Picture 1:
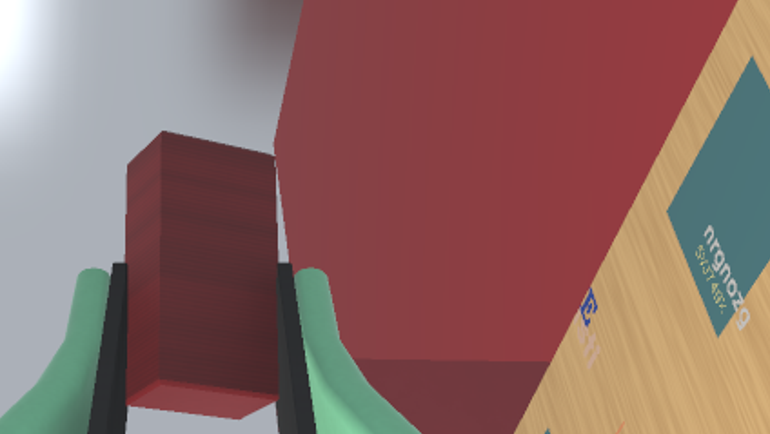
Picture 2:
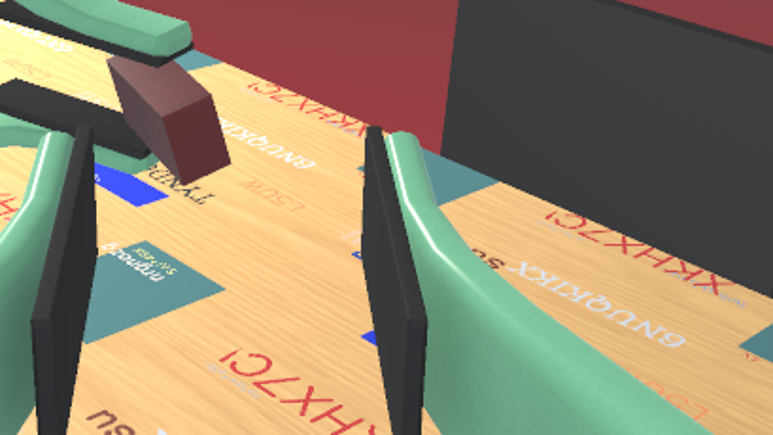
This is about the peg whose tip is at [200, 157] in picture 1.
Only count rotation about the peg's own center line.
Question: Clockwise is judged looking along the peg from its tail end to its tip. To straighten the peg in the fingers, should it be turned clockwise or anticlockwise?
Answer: anticlockwise
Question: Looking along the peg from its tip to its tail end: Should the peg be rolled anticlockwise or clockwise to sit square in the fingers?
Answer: clockwise
